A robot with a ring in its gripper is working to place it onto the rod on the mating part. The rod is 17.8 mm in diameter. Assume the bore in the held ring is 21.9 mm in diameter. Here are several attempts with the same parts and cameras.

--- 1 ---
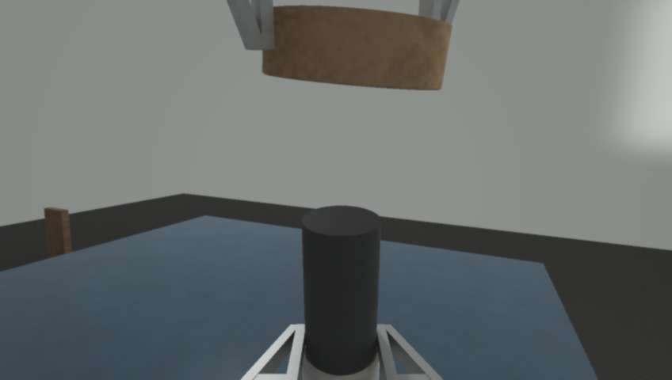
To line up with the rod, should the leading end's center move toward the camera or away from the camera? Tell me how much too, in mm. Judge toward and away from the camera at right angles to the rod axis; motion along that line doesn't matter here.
Toward, 4 mm
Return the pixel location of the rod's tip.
[341, 219]

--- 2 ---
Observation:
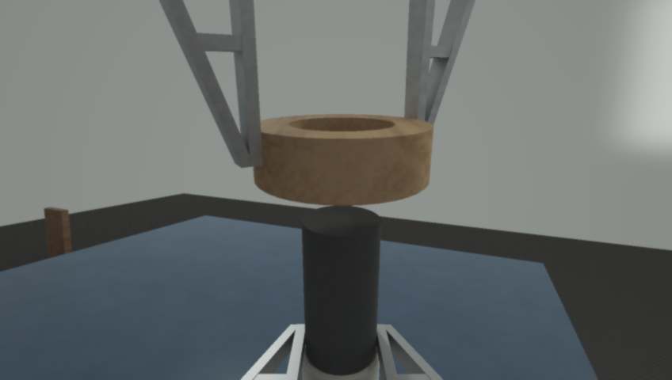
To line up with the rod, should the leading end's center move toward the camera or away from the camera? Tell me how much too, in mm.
0 mm
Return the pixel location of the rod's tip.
[341, 219]
